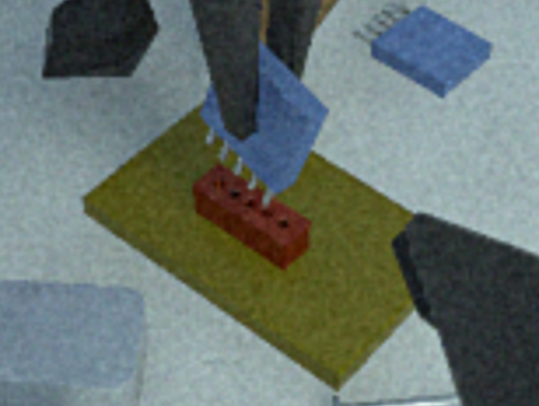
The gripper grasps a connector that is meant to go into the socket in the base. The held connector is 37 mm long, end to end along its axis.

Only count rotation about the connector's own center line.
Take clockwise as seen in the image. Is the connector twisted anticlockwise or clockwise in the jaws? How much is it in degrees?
6.6° clockwise
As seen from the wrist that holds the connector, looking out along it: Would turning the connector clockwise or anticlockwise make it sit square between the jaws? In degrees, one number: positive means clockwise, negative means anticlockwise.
-6.6
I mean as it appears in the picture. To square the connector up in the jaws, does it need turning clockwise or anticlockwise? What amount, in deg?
6.6° anticlockwise
